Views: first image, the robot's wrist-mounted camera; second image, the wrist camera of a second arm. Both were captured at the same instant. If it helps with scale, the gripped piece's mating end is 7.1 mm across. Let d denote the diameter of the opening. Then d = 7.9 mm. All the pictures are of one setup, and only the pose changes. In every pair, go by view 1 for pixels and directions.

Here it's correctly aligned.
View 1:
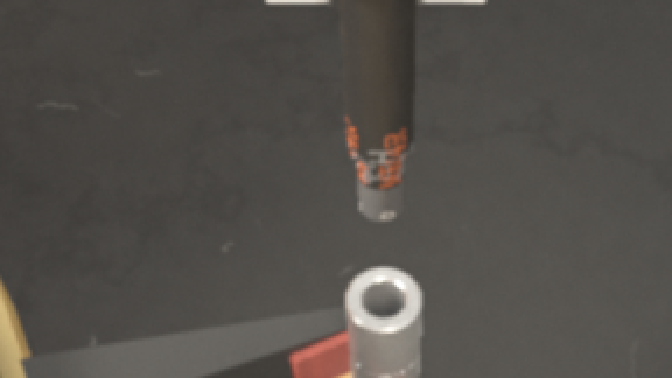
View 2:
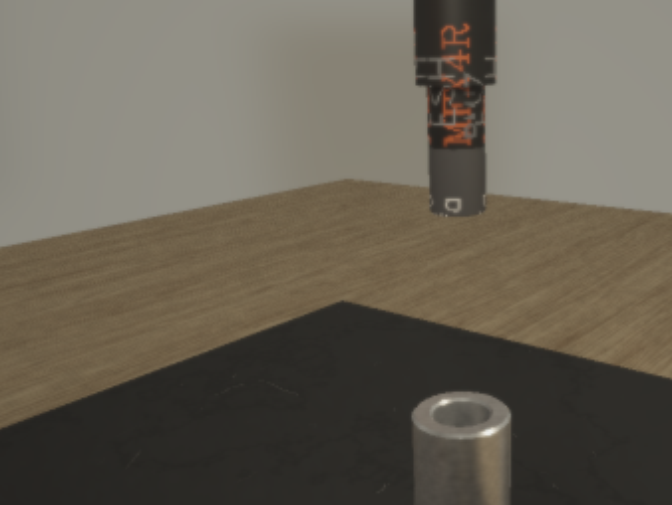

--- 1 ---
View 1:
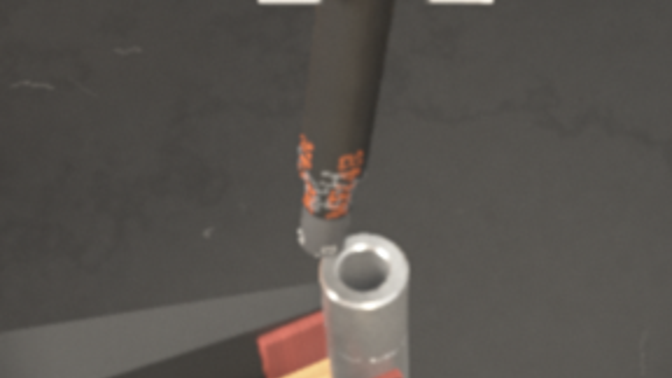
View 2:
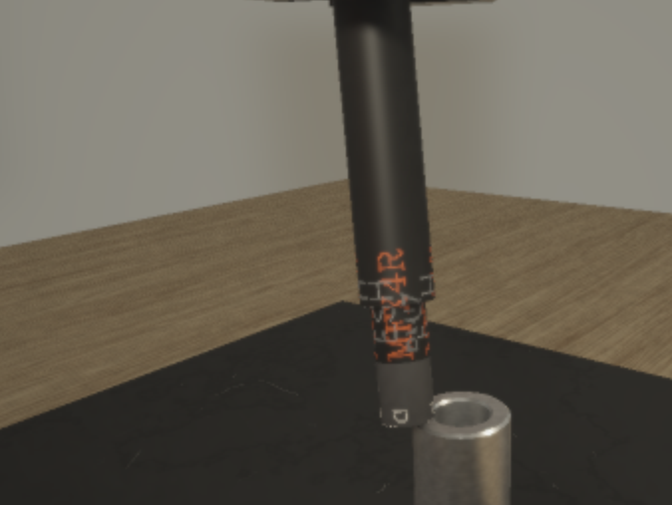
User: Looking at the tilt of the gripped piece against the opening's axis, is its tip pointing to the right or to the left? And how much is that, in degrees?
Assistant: left, 9 degrees
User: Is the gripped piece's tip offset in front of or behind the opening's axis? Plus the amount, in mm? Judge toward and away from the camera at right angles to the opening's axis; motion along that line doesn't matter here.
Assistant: behind, 5 mm
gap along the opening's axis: 1 mm

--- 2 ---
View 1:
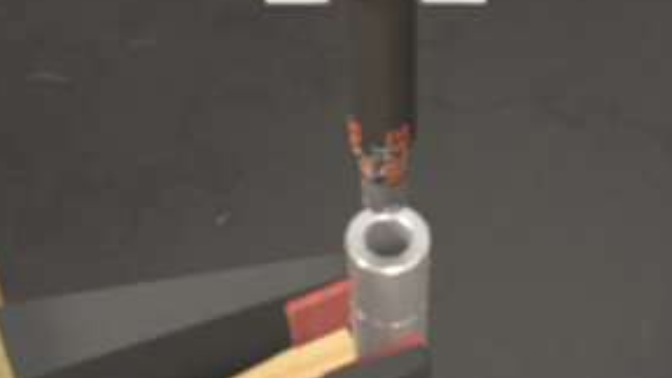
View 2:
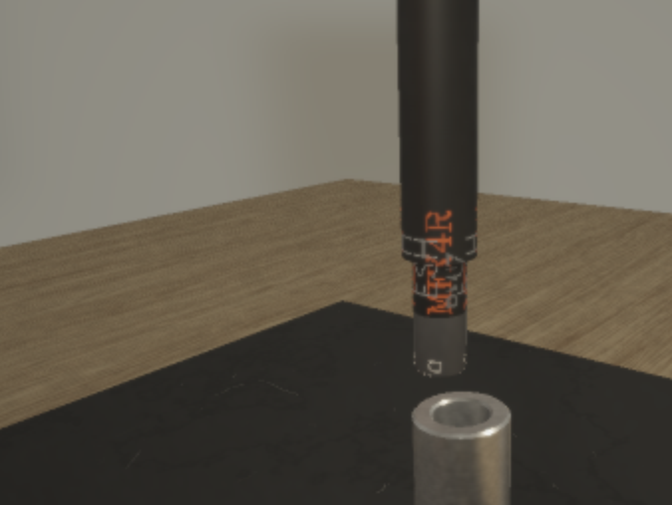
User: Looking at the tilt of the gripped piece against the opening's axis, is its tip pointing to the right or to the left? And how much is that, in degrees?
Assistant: right, 1 degree
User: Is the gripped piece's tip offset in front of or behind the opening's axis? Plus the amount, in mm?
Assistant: behind, 3 mm
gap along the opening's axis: 6 mm

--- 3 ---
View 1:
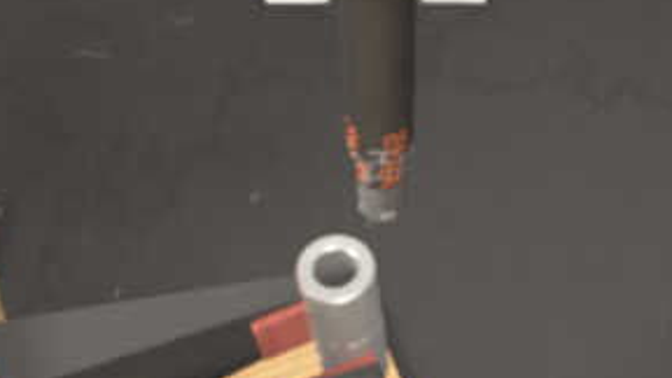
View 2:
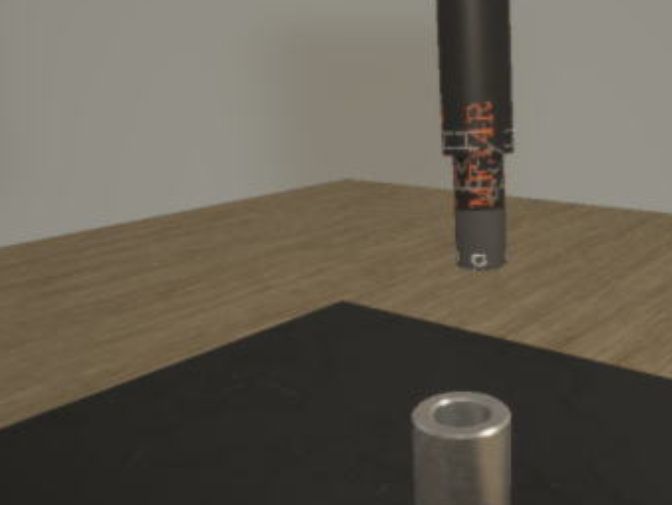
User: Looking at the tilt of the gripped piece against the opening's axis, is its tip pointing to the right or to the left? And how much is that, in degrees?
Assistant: left, 4 degrees
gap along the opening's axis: 18 mm

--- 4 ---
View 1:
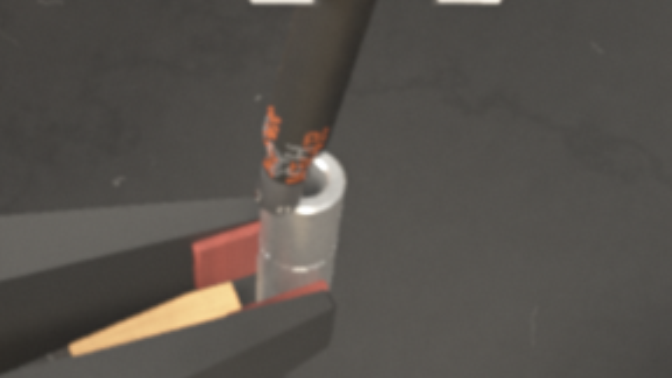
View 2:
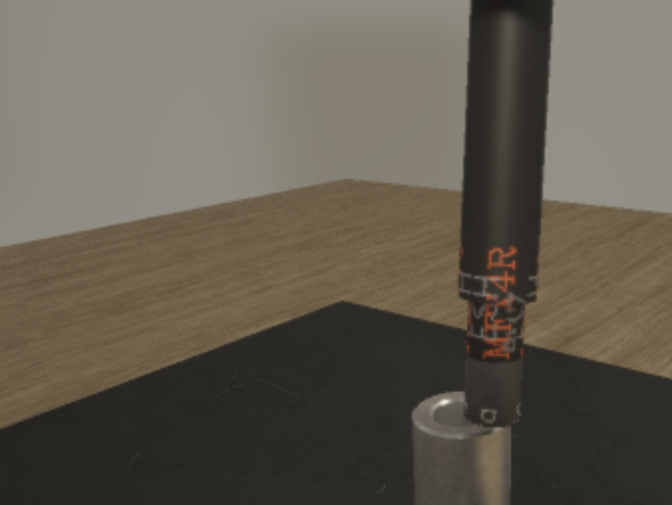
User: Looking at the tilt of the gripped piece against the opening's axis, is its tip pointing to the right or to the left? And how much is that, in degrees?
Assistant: left, 7 degrees
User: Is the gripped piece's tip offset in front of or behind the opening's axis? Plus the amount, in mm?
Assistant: in front, 6 mm
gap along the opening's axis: 2 mm
